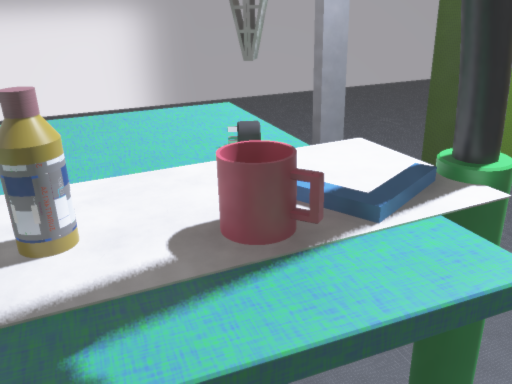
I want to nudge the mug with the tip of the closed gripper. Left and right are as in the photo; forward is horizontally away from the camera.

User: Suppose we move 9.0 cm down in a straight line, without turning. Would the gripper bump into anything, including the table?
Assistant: No
